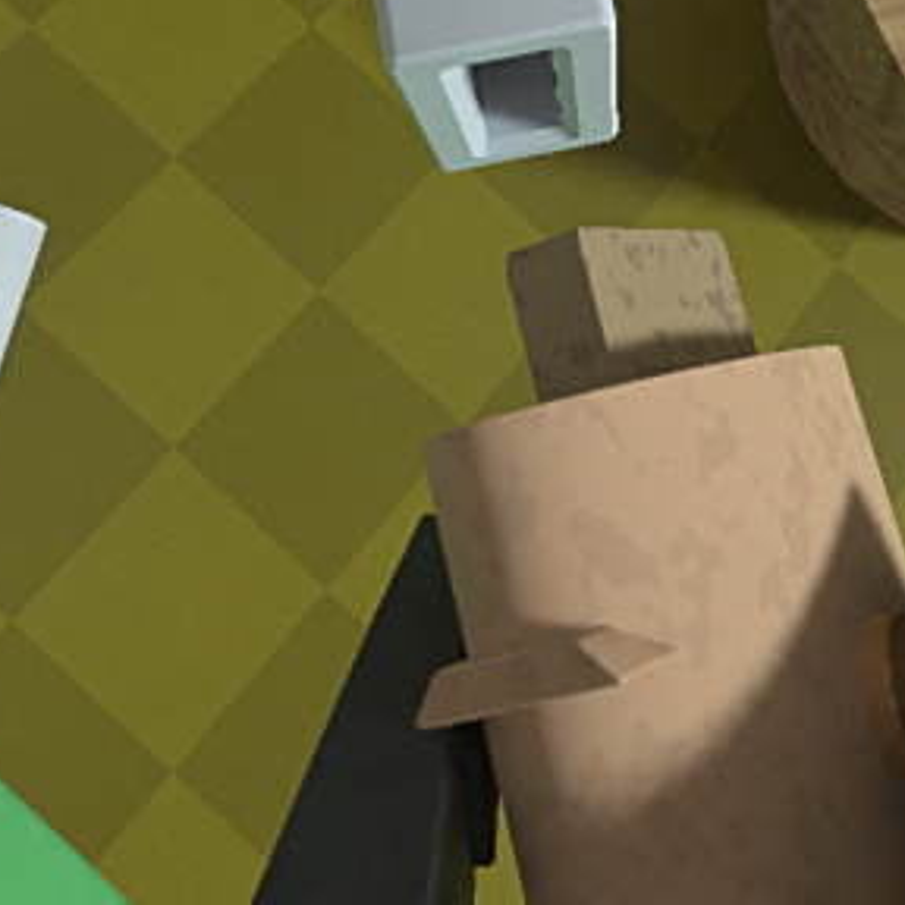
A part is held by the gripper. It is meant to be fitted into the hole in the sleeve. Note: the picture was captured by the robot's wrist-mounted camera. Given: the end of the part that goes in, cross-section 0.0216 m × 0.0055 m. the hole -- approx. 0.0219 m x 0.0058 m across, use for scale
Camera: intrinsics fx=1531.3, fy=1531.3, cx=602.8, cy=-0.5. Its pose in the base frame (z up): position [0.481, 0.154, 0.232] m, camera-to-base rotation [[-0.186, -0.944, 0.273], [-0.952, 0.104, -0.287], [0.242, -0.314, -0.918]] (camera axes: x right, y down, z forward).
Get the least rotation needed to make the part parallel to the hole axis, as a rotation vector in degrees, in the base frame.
[0, 0, -4]
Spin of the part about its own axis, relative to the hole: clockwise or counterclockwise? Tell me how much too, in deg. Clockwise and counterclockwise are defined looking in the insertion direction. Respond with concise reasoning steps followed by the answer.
Across its tip, its midline runs from (586, 253) to (653, 229)
Matched to the hole, that would run from (581, 252) to (657, 231)
So it's rolled about 29° counterclockwise
Answer: counterclockwise, 29°
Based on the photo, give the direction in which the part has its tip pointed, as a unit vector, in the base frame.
[1.00, 0.07, -0.04]
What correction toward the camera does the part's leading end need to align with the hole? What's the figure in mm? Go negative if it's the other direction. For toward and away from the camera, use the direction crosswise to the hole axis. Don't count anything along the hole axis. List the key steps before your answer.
Tip at (619, 241), hole at (517, 108)
Gap along the axis ≈ 9.0 mm
Pushed straight in, it lands at (593, 113)
Its miss has a component of 19.3 px away from the camera
Scale that way ≈ 3.7 px/mm
Offset = 19.3 / 3.7 = 5.2 mm
Answer: 5.2
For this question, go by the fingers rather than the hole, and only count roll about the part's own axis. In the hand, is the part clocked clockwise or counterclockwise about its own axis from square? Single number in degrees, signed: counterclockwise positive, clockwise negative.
28
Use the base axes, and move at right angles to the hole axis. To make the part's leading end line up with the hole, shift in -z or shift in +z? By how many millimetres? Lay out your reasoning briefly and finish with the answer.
Move right ≈ -4.9 mm, along [0.01, -0.97, 0.26]
Move away from the camera ≈ -5.2 mm, along [-0.04, -0.26, -0.97]
z: -4.9 × 0.26 + -5.2 × -0.97 = 3.8 mm
Answer: +z, 3.8 mm
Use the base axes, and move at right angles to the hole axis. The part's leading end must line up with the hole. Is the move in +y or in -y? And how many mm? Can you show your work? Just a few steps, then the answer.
Move right ≈ -4.9 mm, along [0.01, -0.97, 0.26]
Move away from the camera ≈ -5.2 mm, along [-0.04, -0.26, -0.97]
y: -4.9 × -0.97 + -5.2 × -0.26 = 6.1 mm
Answer: +y, 6.1 mm
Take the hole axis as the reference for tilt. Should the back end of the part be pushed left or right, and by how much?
Left, 4°
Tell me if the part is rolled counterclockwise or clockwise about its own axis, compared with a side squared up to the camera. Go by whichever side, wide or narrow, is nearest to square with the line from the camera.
counterclockwise
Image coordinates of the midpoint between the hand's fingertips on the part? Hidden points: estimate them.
(711, 559)
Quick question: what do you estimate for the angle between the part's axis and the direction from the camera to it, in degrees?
82°
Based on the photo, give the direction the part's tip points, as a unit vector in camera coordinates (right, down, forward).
[-0.27, -0.92, 0.29]
